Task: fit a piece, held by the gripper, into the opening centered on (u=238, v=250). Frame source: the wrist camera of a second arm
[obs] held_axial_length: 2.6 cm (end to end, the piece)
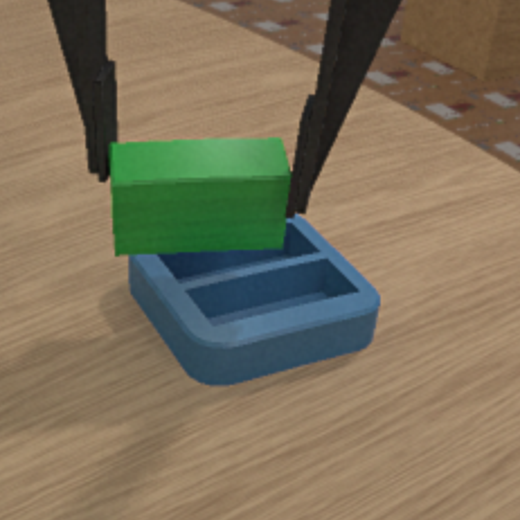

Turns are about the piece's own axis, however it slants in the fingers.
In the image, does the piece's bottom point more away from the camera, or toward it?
away
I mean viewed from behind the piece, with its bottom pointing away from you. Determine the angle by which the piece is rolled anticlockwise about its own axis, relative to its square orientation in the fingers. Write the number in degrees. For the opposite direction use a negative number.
20
